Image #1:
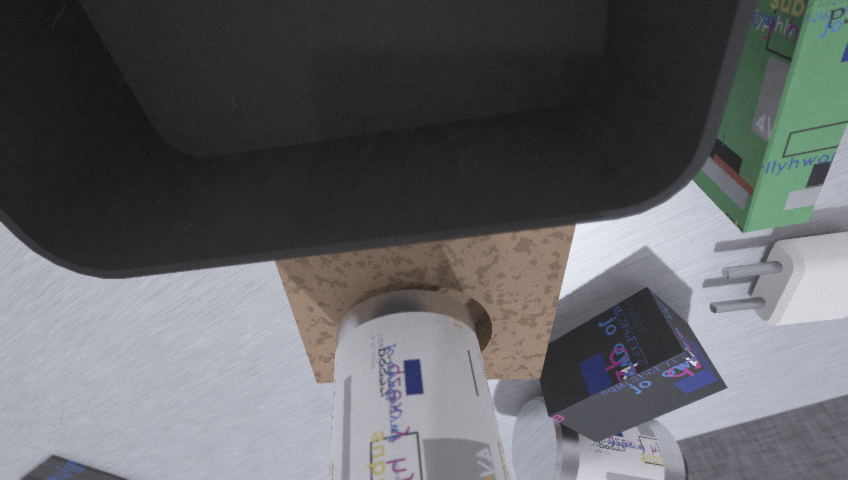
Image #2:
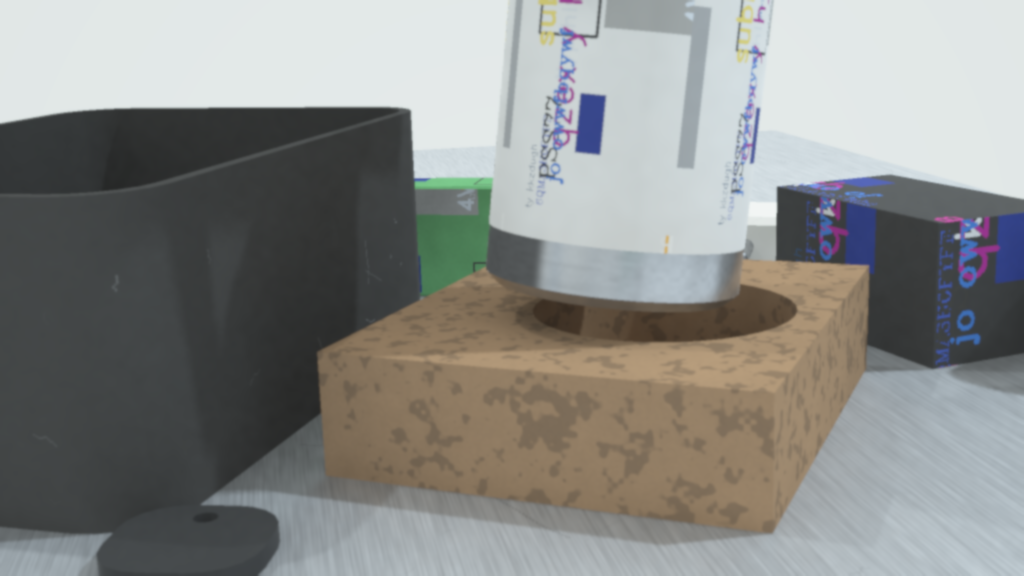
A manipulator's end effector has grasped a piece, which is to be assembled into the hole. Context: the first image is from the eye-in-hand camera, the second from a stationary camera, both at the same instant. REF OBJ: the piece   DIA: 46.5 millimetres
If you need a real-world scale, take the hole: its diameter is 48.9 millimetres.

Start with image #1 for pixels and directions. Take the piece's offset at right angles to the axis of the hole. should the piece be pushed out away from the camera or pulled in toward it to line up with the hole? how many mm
pushed out away from the camera, 8 mm

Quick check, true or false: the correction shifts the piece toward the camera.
False

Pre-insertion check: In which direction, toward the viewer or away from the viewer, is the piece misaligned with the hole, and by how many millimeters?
Toward the viewer, 8 mm

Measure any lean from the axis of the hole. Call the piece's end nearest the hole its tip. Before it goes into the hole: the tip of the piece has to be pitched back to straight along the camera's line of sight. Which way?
Away from the lens

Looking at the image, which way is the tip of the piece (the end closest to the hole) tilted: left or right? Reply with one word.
left

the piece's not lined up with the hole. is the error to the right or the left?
to the left

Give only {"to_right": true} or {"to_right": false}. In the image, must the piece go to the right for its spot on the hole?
{"to_right": true}

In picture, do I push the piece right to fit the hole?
Yes
